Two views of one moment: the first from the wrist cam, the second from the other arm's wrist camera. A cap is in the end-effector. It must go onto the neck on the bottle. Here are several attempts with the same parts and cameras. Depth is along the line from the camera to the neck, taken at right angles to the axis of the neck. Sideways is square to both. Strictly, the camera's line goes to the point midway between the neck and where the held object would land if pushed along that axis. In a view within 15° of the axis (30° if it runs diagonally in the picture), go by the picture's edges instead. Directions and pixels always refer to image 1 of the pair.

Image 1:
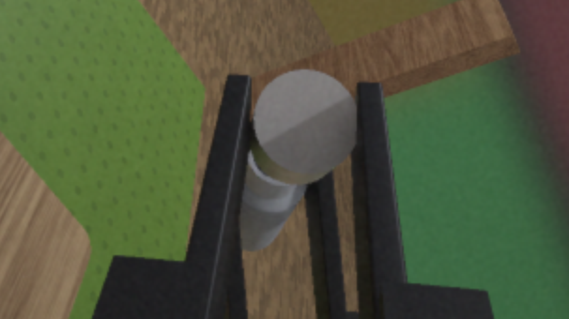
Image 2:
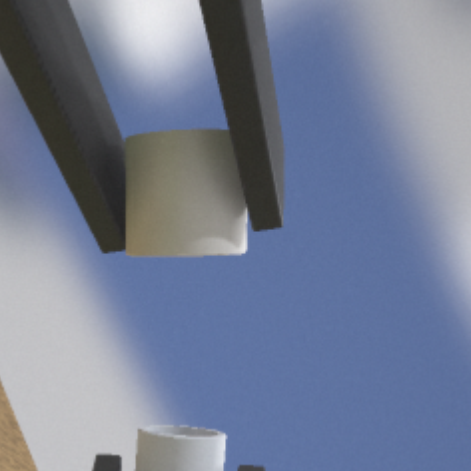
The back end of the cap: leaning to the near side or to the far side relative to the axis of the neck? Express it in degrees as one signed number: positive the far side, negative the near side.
-9
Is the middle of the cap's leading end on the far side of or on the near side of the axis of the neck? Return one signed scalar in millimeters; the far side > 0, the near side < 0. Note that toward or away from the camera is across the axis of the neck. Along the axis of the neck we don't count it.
-7
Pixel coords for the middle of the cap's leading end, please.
(294, 137)
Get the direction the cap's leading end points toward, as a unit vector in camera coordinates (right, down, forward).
[-0.01, 0.31, 0.95]

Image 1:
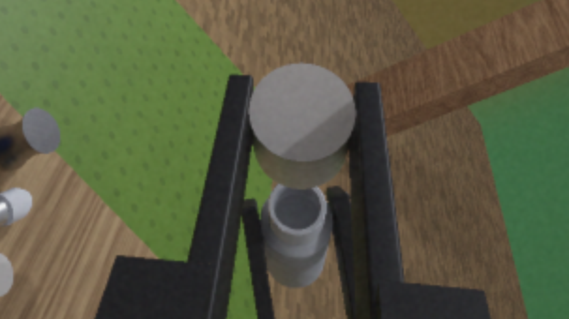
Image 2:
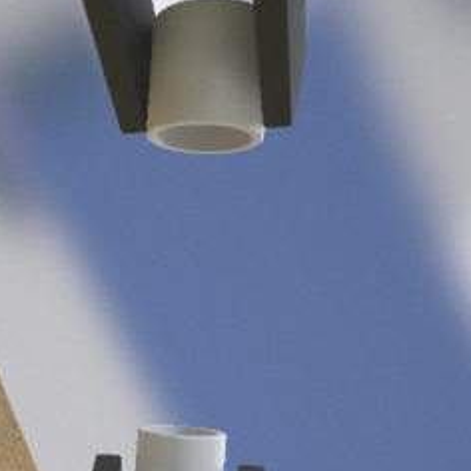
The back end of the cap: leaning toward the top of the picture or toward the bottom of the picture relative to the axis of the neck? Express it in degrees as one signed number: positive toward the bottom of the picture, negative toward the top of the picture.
0
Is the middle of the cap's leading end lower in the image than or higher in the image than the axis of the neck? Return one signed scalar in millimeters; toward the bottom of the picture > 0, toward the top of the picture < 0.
0
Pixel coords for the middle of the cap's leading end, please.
(300, 143)
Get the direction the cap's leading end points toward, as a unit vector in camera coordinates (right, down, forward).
[0.09, 0.48, 0.87]

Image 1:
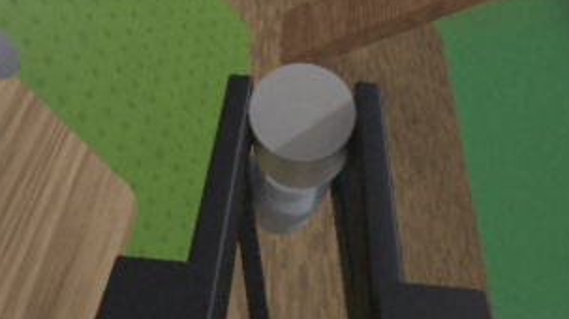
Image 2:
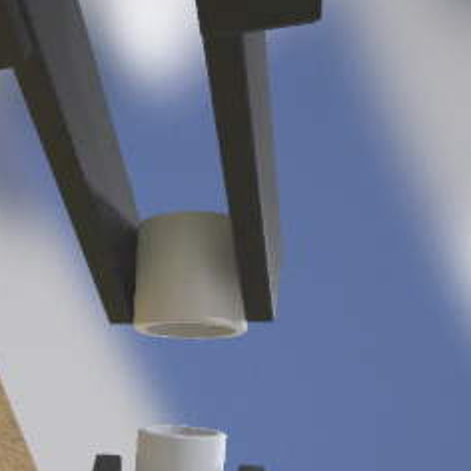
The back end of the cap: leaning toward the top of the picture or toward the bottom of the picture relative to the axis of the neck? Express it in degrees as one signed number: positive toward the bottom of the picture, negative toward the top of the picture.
-8
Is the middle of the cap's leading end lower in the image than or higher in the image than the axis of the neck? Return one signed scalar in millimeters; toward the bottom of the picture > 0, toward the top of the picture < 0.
0
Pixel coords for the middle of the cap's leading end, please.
(300, 143)
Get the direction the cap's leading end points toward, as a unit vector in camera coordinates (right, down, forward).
[0.09, 0.48, 0.87]

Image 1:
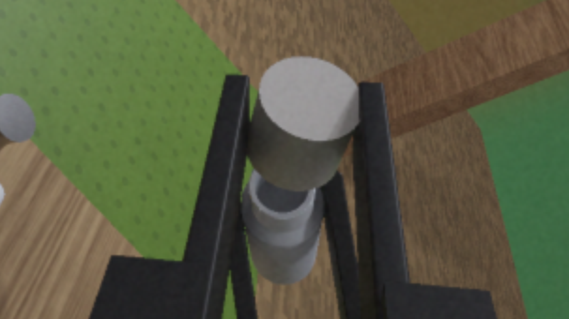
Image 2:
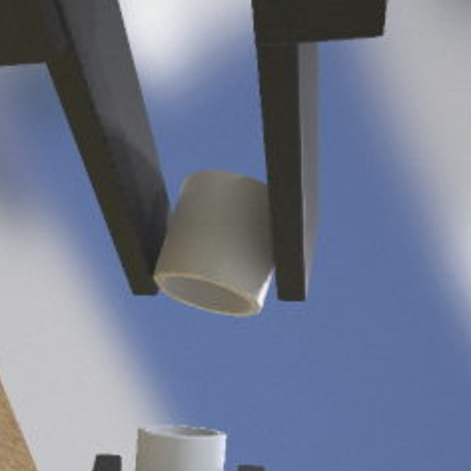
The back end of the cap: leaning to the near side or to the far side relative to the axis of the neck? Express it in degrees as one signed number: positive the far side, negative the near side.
+14
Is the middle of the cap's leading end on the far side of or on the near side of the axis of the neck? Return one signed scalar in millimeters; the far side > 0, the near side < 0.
+1
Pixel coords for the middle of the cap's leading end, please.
(292, 149)
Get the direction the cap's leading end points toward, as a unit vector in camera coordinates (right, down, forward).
[-0.11, 0.67, 0.73]
